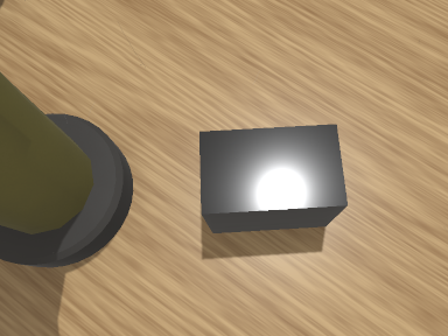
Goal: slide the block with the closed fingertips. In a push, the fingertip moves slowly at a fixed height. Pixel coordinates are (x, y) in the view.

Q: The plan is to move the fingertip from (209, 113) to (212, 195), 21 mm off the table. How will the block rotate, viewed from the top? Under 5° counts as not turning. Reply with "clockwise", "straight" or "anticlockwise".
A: anticlockwise
